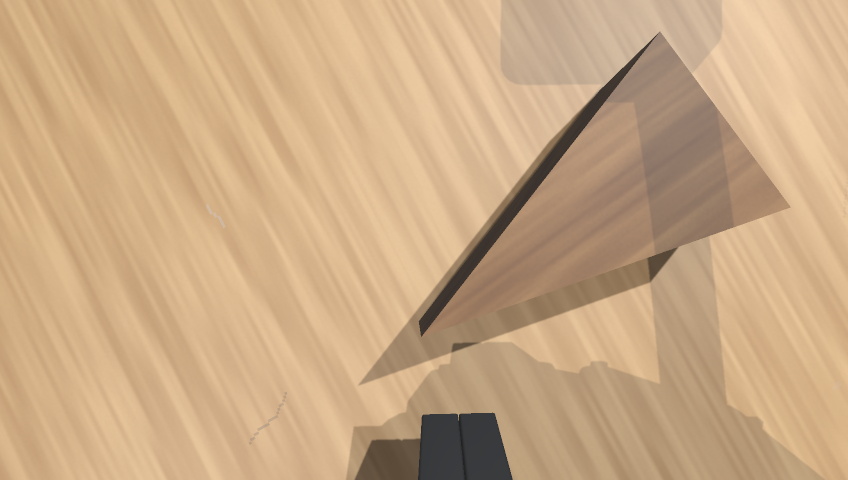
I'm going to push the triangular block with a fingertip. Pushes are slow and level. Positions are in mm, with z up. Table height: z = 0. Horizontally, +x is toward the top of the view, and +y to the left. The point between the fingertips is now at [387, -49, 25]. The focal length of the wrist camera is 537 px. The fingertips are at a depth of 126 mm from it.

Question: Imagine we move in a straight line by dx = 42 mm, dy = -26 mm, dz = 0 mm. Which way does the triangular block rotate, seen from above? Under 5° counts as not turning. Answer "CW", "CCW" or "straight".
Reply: CW
